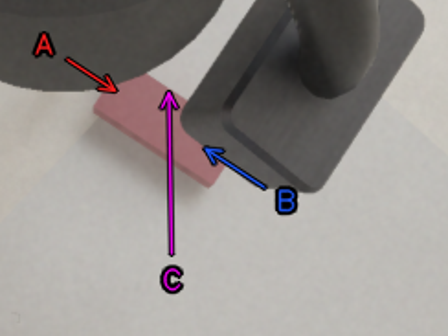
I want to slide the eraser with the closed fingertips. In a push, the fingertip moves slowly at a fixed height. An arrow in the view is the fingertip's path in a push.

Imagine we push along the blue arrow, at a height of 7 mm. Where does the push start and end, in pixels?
From [264, 187] to [206, 149]

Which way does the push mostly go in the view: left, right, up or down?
left

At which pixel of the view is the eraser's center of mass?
[167, 124]

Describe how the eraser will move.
It slides along with almost no turn.
